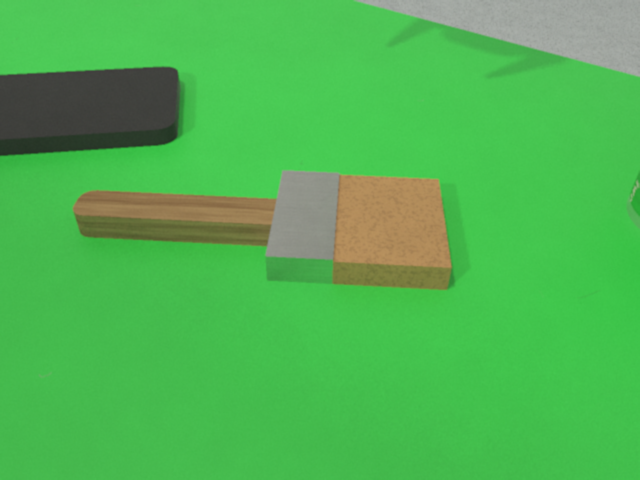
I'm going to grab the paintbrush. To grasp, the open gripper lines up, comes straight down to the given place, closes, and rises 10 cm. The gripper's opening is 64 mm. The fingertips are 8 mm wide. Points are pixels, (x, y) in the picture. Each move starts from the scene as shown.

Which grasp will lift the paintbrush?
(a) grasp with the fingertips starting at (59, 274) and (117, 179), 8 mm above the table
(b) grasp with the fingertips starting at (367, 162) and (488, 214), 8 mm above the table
(a)

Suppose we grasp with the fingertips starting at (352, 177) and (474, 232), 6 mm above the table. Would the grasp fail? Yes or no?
Yes

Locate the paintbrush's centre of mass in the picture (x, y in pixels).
(298, 223)
